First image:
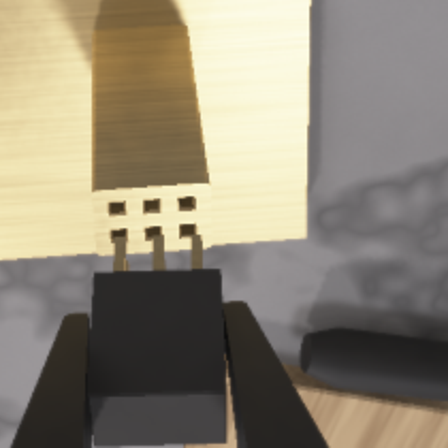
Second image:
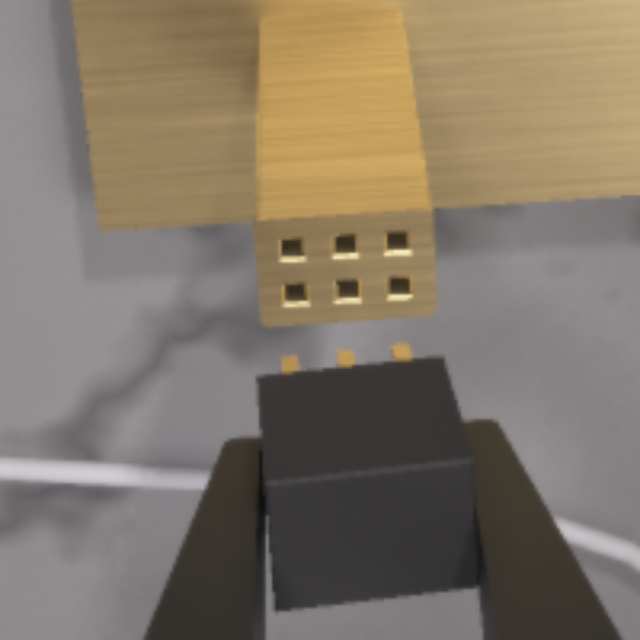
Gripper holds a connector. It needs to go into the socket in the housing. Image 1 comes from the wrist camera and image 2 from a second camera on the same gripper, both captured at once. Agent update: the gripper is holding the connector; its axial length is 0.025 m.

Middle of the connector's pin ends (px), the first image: [159, 251]
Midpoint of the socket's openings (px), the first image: [152, 219]
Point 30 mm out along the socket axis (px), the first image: [163, 383]
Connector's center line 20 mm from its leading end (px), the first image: [158, 385]
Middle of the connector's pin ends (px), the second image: [347, 383]
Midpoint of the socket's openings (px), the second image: [346, 268]
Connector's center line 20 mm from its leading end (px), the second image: [368, 504]
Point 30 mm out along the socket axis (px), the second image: [359, 482]
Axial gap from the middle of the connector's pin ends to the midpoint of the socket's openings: 11.6 mm
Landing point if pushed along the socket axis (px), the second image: [343, 308]
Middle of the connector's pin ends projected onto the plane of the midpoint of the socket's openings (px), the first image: [155, 195]
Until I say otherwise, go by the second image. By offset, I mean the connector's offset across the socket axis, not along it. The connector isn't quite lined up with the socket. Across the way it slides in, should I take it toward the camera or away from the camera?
toward
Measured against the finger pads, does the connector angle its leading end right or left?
Left
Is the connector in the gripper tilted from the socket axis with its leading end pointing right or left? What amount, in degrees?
Left, 3 degrees
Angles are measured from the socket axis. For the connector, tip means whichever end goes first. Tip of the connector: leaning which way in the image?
Left
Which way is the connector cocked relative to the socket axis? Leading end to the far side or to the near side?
Far side
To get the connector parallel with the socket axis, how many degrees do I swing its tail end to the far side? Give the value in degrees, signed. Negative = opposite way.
+10
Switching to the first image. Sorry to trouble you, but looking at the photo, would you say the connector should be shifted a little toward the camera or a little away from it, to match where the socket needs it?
away
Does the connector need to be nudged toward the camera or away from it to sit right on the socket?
Away from it
